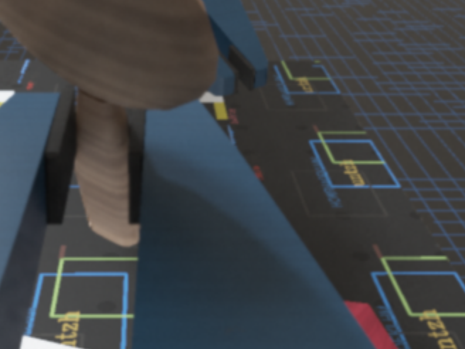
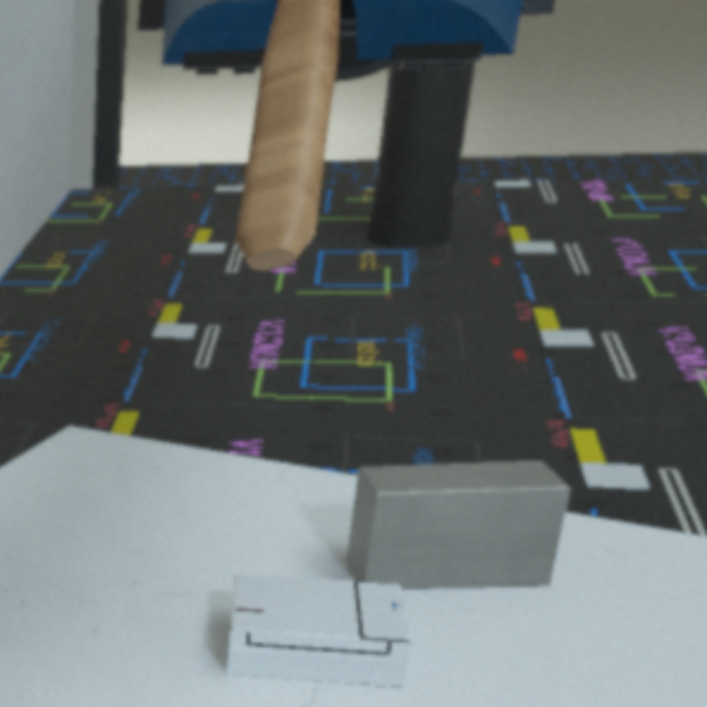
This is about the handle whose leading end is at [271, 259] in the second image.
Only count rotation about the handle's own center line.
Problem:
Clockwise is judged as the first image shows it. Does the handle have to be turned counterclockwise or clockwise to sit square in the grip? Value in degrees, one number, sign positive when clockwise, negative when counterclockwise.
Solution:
-25.6
